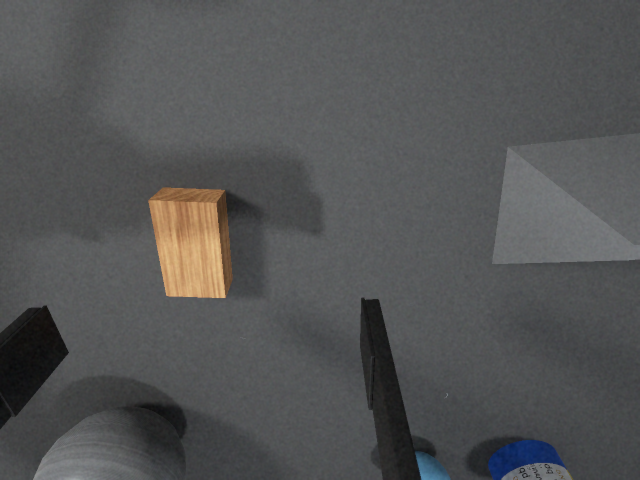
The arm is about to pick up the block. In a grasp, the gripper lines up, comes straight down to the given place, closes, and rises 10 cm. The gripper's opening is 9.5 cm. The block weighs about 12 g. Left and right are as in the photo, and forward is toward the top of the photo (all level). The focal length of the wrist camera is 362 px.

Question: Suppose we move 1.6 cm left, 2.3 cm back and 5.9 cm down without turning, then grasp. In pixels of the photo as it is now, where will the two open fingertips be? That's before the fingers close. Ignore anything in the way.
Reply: (119, 284) and (313, 279)

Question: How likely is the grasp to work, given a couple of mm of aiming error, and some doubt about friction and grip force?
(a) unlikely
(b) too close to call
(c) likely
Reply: c

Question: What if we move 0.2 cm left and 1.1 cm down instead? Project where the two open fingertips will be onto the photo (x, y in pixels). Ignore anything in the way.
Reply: (71, 308) and (350, 301)
